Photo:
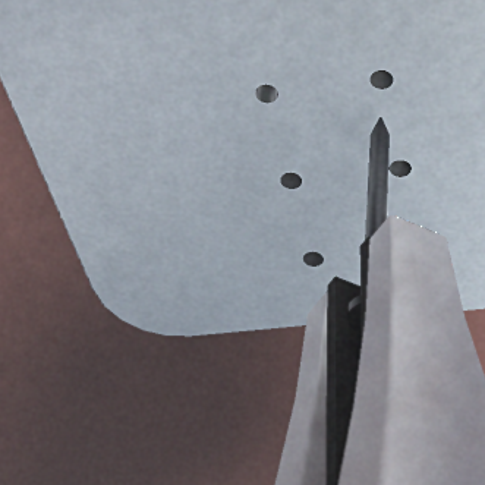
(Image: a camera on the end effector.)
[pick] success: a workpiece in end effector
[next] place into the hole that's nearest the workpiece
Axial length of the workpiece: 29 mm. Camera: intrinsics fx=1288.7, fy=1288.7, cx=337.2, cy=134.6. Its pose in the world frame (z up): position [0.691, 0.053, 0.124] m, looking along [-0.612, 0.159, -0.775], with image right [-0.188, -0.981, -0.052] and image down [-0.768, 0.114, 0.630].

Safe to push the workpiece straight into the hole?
Yes. It's lined up and straight, so push it straight in.
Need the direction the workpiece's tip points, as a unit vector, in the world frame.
[0.00, 0.00, -1.00]
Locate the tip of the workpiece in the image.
(380, 118)
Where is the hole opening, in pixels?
(381, 79)
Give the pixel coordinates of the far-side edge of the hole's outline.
(381, 89)
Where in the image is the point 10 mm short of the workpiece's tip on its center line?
(378, 179)
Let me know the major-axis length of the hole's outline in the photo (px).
23
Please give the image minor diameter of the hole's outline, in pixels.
19
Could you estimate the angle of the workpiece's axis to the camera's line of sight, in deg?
38
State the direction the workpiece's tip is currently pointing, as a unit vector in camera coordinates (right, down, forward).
[0.05, -0.63, 0.77]
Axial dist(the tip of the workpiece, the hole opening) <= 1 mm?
no
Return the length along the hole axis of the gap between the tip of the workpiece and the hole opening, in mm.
7
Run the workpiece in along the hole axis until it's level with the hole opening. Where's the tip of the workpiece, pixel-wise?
(382, 78)
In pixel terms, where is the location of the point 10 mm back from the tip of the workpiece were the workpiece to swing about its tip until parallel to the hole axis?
(378, 179)
